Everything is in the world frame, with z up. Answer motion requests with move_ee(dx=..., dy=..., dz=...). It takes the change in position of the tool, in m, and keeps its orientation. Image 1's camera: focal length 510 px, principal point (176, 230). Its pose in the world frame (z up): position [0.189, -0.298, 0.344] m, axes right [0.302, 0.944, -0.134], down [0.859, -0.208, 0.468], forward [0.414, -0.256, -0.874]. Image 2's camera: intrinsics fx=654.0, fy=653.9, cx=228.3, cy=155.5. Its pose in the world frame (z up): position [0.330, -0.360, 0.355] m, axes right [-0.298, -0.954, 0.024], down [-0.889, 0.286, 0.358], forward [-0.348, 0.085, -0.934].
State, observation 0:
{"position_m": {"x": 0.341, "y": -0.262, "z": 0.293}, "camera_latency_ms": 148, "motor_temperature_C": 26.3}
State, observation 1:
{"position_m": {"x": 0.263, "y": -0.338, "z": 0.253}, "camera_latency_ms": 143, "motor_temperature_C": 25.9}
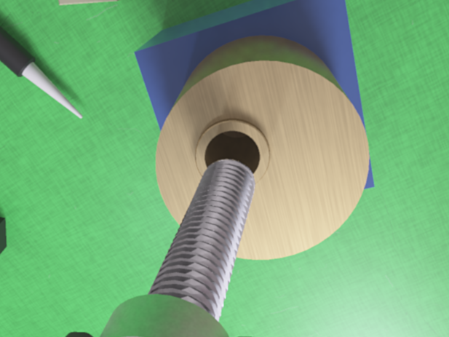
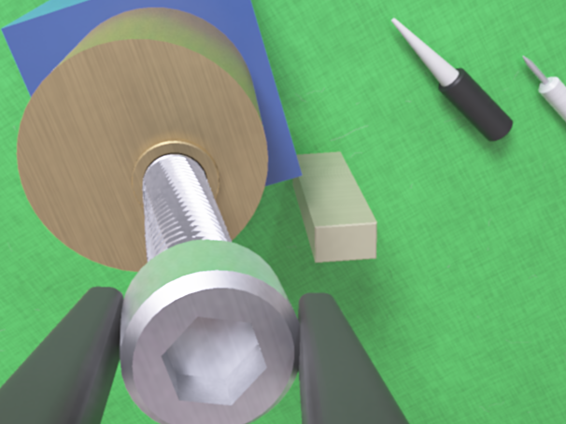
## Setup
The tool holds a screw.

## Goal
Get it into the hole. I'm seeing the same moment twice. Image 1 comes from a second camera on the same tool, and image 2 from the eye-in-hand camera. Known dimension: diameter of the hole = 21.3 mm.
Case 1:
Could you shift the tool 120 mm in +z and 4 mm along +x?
move_ee(dx=0.004, dy=0.000, dz=0.120)
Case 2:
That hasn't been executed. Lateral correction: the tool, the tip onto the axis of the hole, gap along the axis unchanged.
move_ee(dx=-0.005, dy=0.002, dz=0.000)
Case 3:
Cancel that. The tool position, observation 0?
{"x": 0.341, "y": -0.262, "z": 0.293}
